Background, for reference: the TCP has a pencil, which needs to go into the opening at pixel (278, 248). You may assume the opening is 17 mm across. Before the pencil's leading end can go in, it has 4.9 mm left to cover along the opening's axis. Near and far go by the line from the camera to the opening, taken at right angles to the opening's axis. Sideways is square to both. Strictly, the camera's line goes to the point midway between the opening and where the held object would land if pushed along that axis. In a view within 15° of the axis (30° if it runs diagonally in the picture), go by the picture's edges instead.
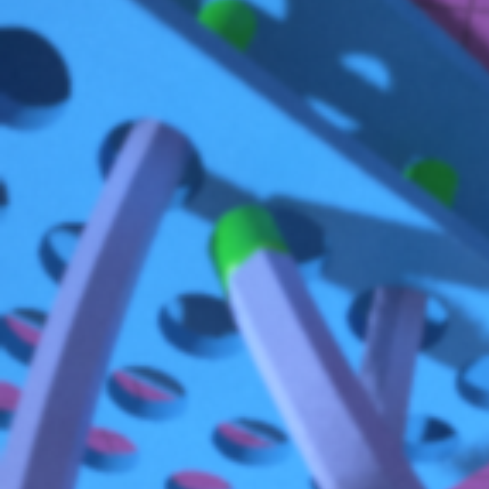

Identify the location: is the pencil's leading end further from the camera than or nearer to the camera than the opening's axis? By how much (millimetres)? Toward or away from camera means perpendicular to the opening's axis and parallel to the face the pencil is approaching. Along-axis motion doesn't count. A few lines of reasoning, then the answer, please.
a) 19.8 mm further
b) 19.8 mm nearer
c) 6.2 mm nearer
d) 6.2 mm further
Leading end at (238,234), opening at (278,248)
Gap along the axis ≈ 4.9 mm
Pushed straight in, it lands at (248,207)
Its miss has a component of 30.5 px nearer to the camera
Scale that way ≈ 4.92 px/mm
Offset = 30.5 / 4.92 = 6.2 mm
=> c

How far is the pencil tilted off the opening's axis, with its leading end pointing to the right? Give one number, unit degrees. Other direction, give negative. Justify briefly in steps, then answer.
Leading end at (238,234)
30 mm back along its center line: (308,376)
If it were straight, that would be at (179,431)
The difference has a component of 111.1 px to the right
At about 7.72 px/mm, that's 111.1 / 7.72 = 14.4 mm
Its back end leans asin(14.4 / 30) = 29° that way, so its leading end points to the left
=> -29
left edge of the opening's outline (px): (227,232)
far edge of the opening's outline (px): (265,284)
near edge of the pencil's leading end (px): (243,208)
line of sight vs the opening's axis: 50 degrees
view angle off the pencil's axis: 39 degrees
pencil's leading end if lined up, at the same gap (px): (269,275)
